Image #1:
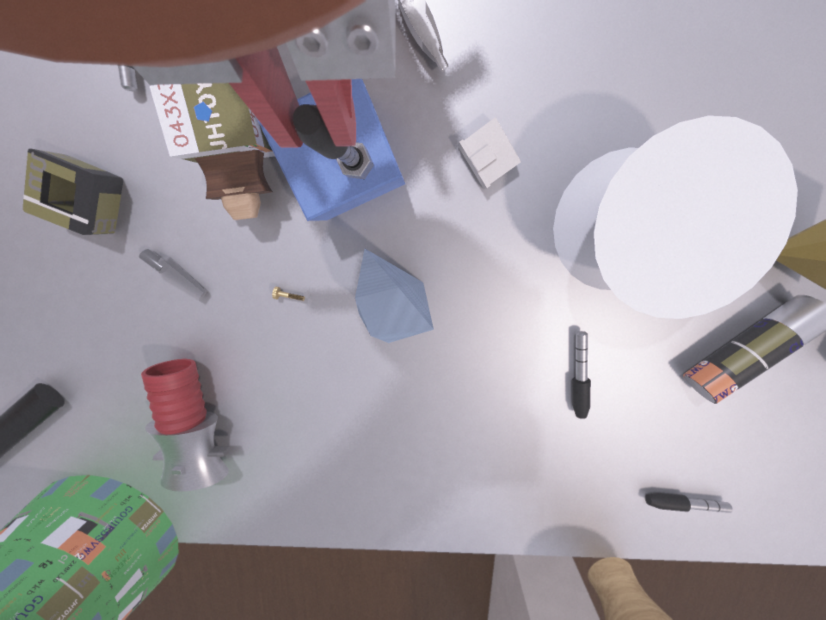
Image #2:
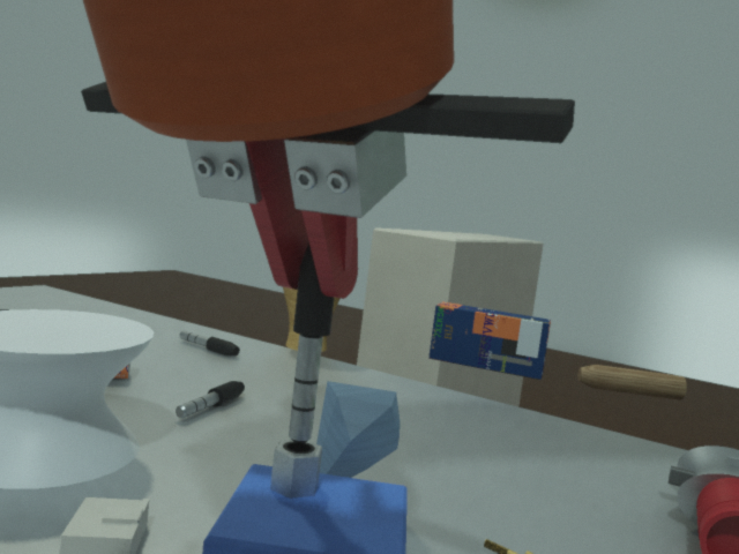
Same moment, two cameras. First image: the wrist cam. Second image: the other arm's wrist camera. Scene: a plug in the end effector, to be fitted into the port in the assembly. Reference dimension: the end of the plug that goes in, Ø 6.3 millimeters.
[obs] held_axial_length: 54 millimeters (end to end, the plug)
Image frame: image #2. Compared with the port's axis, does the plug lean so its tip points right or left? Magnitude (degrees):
0°
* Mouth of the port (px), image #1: (352, 158)
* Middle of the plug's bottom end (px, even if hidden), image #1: (351, 157)
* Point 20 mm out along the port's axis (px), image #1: (340, 149)
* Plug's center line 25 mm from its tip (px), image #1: (336, 144)
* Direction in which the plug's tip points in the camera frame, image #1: [0.02, -0.28, 0.96]
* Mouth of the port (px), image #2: (299, 447)
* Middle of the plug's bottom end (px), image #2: (299, 439)
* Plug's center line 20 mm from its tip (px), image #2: (307, 368)
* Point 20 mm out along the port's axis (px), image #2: (307, 376)
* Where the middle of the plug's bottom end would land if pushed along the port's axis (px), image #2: (298, 447)
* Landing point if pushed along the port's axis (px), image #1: (352, 158)
